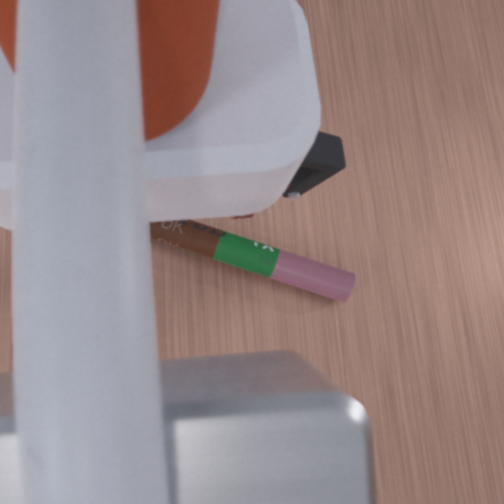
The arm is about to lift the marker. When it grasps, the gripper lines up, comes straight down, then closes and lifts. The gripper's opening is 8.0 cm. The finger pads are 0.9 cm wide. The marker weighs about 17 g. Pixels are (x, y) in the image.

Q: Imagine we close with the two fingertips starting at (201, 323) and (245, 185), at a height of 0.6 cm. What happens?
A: It's held firmly, and lifts cleanly.
